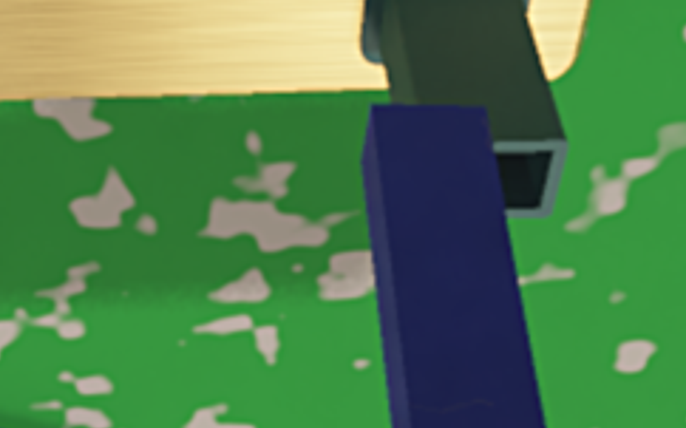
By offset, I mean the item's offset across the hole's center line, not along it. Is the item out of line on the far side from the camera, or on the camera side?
On the camera side, 8.6 mm.

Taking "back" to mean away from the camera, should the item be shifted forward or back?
back

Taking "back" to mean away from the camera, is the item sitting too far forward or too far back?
too far forward

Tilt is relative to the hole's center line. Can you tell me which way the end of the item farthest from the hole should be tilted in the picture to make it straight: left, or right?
Right

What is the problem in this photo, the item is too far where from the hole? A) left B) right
A

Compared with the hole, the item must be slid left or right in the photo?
Right

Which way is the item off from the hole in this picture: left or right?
left
